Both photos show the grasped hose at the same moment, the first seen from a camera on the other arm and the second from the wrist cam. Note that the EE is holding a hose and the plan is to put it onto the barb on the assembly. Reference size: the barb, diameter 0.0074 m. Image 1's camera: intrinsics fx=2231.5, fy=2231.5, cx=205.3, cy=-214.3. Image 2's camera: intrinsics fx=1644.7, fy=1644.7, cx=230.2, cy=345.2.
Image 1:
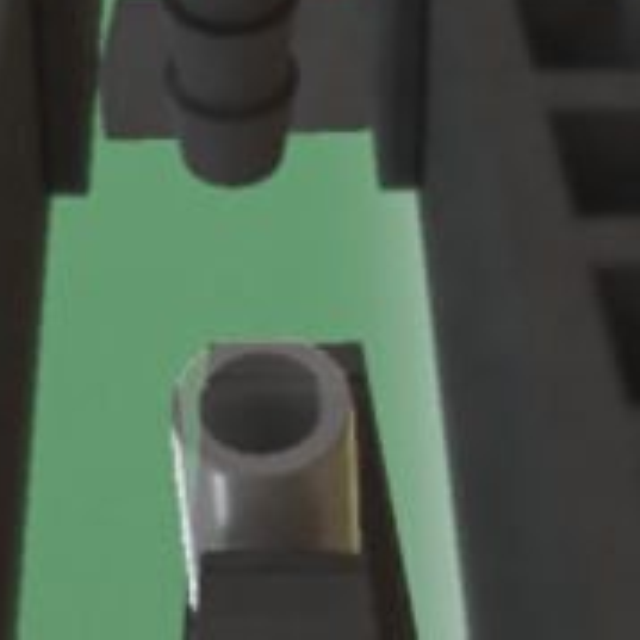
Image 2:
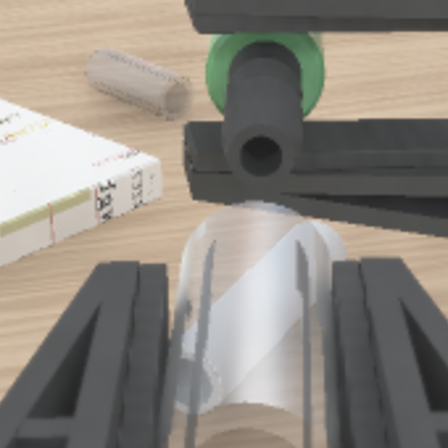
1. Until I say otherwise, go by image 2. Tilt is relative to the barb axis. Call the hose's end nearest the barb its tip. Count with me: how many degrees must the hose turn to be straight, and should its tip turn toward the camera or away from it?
3 degrees, away from the camera.

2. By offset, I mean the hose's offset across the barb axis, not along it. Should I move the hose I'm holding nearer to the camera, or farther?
I should move it nearer.

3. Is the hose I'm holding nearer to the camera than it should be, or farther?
It's farther than it should be.

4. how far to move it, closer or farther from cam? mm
closer, 1.5 mm
